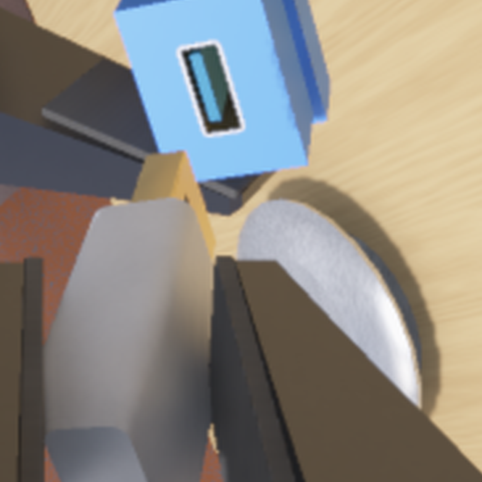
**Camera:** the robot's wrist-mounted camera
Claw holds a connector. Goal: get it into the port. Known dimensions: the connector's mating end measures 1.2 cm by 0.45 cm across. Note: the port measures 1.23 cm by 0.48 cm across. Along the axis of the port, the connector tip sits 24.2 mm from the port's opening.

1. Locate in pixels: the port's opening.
(211, 89)
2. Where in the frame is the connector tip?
(181, 198)
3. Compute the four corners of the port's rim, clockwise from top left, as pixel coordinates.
(179, 49), (216, 42), (242, 128), (206, 134)
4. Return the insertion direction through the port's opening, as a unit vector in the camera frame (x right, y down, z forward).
[0.25, -0.44, 0.86]
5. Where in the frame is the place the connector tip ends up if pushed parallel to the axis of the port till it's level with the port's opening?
(212, 89)
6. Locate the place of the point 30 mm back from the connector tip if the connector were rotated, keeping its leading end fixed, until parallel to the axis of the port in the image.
(126, 397)
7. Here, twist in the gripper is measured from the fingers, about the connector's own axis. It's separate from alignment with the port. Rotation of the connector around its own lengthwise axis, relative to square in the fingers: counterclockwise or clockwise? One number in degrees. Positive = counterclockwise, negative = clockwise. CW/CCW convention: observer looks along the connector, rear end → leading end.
19
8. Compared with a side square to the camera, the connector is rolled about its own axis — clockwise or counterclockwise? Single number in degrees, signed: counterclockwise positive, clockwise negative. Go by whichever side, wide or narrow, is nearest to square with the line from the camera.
29
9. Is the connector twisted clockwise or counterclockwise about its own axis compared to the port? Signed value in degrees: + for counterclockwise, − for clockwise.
0
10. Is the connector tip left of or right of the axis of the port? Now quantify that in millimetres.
right, 0.1 mm
